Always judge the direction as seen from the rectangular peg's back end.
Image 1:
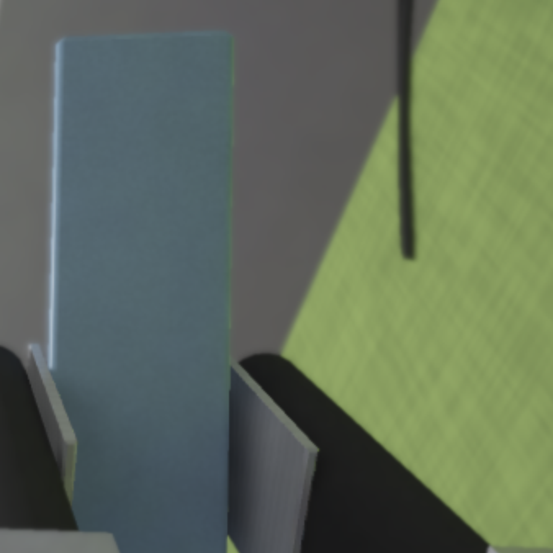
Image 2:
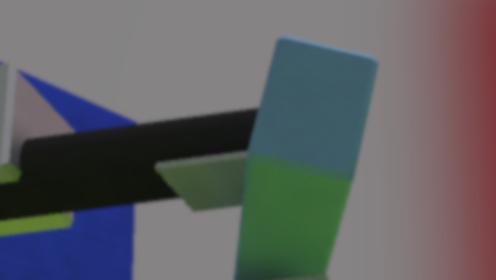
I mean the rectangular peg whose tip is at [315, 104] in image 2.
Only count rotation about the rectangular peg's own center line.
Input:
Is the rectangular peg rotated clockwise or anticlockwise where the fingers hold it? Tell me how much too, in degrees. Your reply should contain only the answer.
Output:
anticlockwise, 13°
